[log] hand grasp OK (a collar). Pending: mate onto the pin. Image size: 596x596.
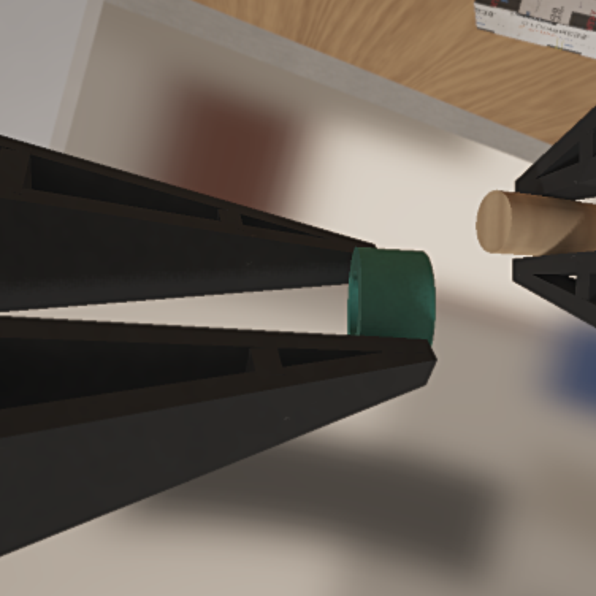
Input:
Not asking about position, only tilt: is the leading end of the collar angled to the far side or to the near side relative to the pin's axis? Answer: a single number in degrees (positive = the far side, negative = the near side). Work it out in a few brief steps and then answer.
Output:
If it were straight, the collar would be seen about 63° from end-on
It's seen about 77° from end-on
Its tail end leans 77 - 63 = 14° to the far side, so its leading end points to the near side
So: -14

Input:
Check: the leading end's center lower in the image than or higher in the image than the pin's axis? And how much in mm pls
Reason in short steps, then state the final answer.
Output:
Leading end at (421,308), pin at (492,221)
Gap along the axis ≈ 7.0 mm
Pushed straight on, it lands at (458,309)
Its miss has a component of 88.7 px toward the bottom of the picture
Scale that way ≈ 6.2 px/mm
Offset = 88.7 / 6.2 = 14.3 mm
So: Lower, 14.3 mm

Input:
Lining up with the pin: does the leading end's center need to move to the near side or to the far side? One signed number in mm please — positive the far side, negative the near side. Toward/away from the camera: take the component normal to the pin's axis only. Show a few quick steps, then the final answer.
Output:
Leading end at (421,308), pin at (492,221)
Gap along the axis ≈ 7.0 mm
Pushed straight on, it lands at (458,309)
Its miss has a component of 29.7 px to the far side
Scale that way ≈ 3.32 px/mm
Offset = 29.7 / 3.32 = 8.9 mm
So: -8.9

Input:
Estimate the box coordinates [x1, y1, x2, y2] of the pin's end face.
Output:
[475, 189, 511, 253]

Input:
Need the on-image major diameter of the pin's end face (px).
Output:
64 px

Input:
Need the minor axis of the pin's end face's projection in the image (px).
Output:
35 px

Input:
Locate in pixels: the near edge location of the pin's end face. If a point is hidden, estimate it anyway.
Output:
(511,220)

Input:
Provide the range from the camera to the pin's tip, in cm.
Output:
8.5 cm

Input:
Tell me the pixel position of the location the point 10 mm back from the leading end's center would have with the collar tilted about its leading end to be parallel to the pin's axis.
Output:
(362,308)
